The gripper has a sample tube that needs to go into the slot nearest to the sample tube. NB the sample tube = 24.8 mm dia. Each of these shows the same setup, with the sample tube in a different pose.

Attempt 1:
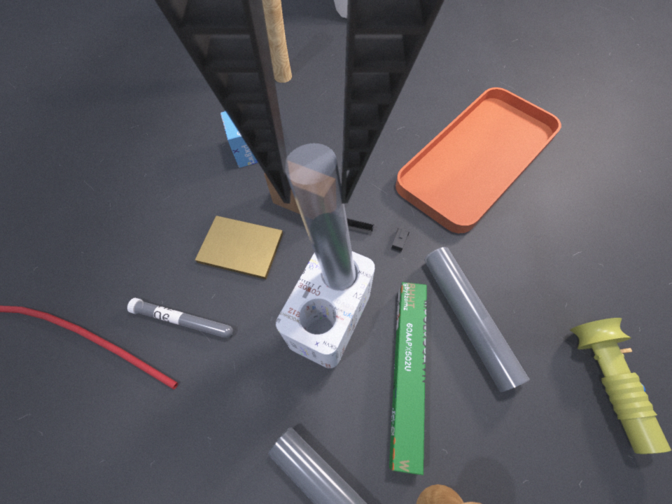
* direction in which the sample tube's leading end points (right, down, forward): [0.12, 0.46, 0.88]
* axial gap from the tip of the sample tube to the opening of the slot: 2.4 mm

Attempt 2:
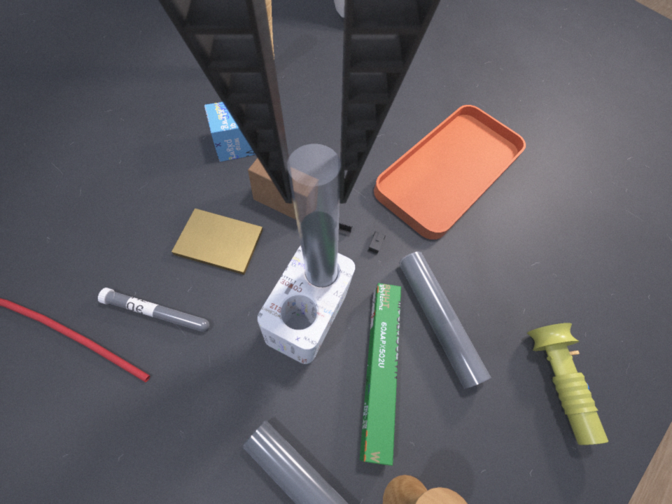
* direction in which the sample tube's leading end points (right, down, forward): [0.00, 0.43, 0.90]
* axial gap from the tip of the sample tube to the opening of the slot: 9.6 mm
